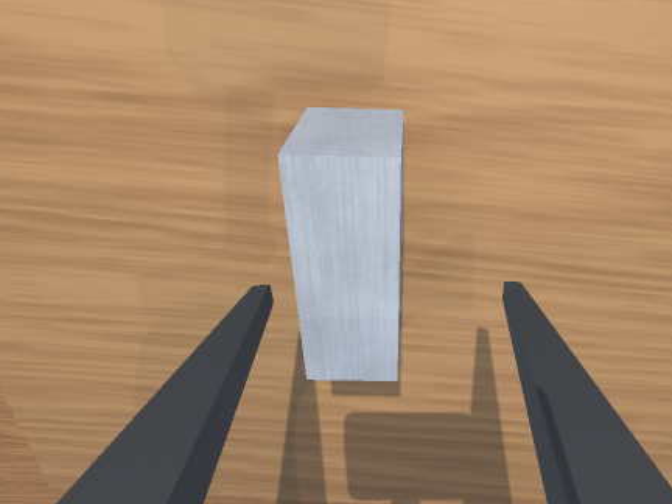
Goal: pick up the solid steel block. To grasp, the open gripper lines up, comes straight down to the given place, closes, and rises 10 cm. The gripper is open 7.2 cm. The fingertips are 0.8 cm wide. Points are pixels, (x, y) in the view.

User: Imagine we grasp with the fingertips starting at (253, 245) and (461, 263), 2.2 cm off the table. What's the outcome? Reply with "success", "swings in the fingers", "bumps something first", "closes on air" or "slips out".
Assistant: success
